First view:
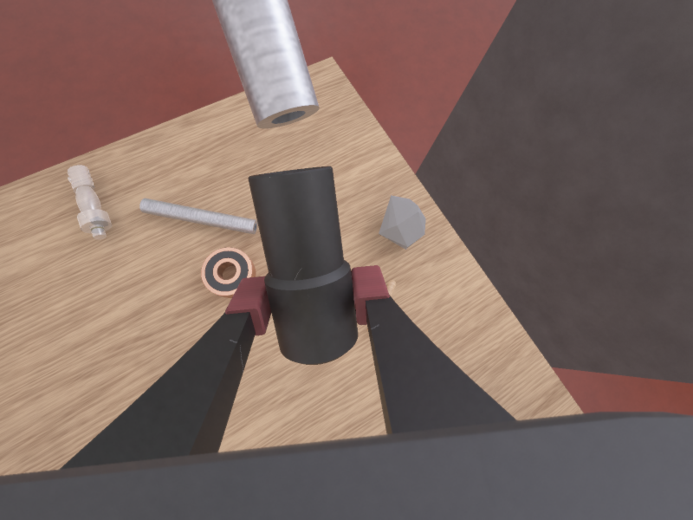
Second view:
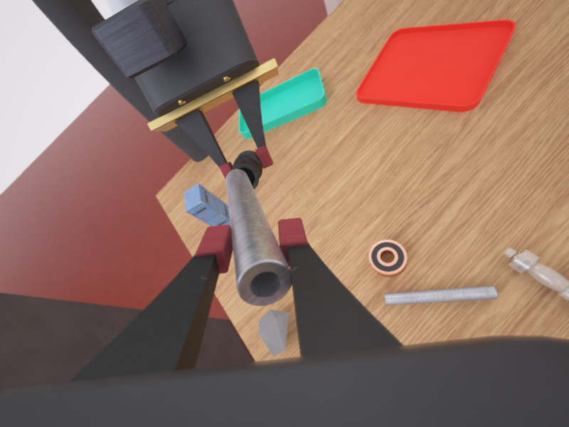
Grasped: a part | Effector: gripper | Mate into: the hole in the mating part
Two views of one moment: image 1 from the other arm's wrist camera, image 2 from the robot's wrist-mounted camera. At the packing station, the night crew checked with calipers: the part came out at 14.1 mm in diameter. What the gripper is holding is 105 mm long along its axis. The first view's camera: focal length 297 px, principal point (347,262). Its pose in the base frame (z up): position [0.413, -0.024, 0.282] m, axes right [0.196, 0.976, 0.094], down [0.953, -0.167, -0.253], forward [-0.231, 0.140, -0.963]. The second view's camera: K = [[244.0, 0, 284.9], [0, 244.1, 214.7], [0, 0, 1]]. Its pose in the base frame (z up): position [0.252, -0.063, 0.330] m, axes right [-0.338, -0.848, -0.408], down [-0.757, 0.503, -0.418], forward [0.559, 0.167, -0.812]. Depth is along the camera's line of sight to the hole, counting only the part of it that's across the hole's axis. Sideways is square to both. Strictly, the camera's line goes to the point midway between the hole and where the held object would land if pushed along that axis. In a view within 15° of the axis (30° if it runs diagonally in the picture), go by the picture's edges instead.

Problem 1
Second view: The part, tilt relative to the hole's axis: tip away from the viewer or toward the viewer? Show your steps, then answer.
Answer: Tip at (237,180)
50 mm back along its center line: (244,207)
If it were straight, that would be at (223,210)
The difference has a component of 9.6 px toward the viewer
At about 2.05 px/mm, that's 9.6 / 2.05 = 4.7 mm
Its rear end leans asin(4.7 / 50) = 5° that way, so its tip points away from the viewer
Final answer: away
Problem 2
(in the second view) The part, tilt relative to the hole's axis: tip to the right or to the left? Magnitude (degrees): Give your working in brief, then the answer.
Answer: Tip at (237,180)
50 mm back along its center line: (244,207)
If it were straight, that would be at (223,210)
The difference has a component of 18.5 px to the right
At about 2.28 px/mm, that's 18.5 / 2.28 = 8.1 mm
Its rear end leans asin(8.1 / 50) = 9° that way, so its tip points to the left
Final answer: left, 9°
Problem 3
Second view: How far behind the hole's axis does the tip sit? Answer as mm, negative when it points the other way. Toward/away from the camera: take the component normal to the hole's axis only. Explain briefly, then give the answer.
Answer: The second view: tip at (237,180), hole at (244,178)
The first view: tip at (288,117), hole at (290,171)
Let g be the gap along the axis, d the offset away from the second view's camera, and s the offset to the right in the second view
s ≈ -3.7 mm
In the second view it looks 2.4 mm out along the axis: 0.28 g + 0.96 d + 0.04 s = 2.4
In the first view it looks 11.0 mm out along the axis: 1.0 g + 0.02 d + 0.02 s = 11.0
Solving: g = 11.1 mm, d = -0.6 mm
Final answer: -0.6
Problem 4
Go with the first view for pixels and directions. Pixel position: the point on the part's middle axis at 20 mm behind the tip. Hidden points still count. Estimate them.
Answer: (254,11)
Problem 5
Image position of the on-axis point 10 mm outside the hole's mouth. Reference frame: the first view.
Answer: (283,125)
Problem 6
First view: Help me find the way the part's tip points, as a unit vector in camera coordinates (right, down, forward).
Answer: [0.29, 0.92, 0.28]
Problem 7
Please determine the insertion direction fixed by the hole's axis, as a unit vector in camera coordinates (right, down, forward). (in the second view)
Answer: [-0.06, -0.40, 0.91]
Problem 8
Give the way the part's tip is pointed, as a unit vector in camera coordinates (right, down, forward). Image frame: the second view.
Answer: [-0.24, -0.38, 0.89]
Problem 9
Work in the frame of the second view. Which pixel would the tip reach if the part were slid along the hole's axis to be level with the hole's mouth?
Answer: (239,175)
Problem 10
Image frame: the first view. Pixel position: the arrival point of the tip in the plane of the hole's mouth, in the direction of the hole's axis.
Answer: (297,170)
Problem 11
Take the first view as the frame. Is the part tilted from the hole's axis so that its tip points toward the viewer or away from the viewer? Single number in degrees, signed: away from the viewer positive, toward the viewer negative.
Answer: -5
